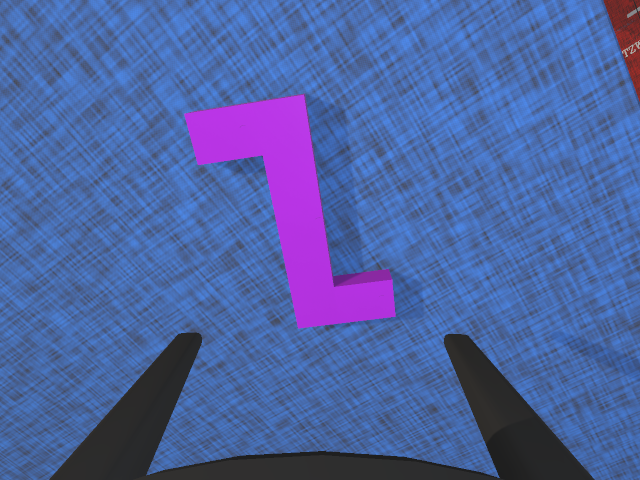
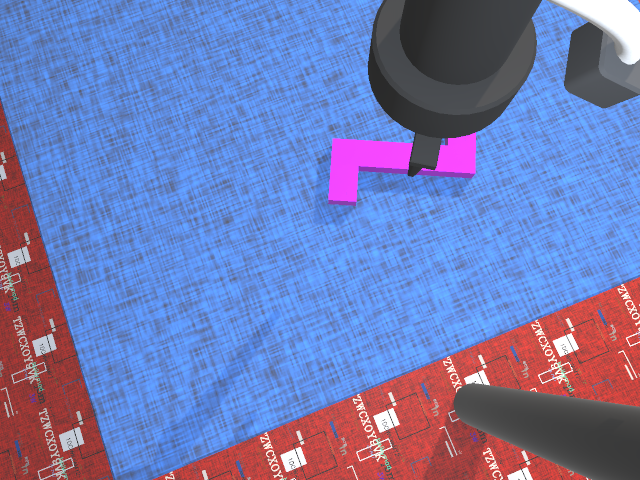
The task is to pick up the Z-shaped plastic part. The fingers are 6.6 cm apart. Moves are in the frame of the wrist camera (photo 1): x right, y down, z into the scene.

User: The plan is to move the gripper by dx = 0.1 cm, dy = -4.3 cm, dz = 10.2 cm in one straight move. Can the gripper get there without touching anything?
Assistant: No.

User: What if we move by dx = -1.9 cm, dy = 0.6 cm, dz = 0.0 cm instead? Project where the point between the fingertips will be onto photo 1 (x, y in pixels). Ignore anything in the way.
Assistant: [253, 359]

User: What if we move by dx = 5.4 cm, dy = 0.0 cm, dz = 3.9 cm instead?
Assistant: [467, 312]
